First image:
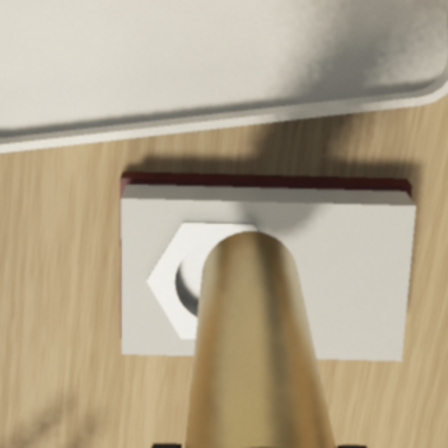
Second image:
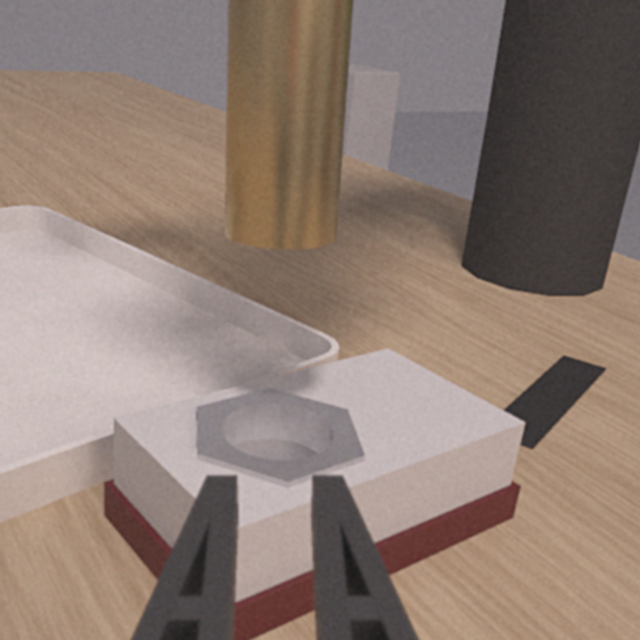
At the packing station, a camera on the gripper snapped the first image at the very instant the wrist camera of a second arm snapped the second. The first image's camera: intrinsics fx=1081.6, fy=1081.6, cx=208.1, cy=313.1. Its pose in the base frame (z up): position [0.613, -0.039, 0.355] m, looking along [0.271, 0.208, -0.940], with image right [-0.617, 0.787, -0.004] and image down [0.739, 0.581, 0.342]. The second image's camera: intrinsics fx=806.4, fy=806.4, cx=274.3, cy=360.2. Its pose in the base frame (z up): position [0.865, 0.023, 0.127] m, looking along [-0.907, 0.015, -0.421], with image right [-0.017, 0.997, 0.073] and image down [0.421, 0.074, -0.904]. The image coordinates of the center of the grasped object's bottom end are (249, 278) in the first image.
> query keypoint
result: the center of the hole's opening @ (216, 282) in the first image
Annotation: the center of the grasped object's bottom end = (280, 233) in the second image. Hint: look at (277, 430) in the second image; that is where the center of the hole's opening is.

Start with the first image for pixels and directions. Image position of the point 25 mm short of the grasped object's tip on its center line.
(251, 305)
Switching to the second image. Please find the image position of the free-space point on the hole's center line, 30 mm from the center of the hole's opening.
(287, 313)
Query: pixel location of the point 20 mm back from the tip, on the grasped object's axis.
(284, 147)
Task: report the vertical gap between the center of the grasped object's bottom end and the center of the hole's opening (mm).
43
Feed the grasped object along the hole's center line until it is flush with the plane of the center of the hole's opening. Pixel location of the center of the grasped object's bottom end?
(267, 395)
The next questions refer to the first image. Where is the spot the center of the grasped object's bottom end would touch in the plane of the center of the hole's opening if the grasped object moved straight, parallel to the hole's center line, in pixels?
(245, 235)
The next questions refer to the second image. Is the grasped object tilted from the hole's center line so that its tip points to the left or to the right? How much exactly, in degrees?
2 deg right
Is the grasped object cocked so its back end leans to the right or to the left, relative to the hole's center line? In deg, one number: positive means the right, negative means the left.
-2
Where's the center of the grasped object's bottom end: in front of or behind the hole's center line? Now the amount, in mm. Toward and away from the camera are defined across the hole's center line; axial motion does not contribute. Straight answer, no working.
18 mm behind
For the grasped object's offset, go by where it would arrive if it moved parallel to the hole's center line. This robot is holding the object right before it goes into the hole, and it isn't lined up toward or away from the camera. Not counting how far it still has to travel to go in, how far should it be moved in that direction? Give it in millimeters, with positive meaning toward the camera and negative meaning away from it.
+18 mm
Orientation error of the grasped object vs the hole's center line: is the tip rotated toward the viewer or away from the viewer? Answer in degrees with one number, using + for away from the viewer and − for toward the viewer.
-1
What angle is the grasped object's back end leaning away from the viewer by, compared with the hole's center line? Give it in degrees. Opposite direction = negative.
1
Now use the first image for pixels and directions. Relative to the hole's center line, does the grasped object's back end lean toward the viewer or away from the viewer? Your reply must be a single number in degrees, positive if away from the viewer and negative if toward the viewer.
-2
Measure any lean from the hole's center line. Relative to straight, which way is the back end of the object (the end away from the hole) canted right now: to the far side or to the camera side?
Camera side
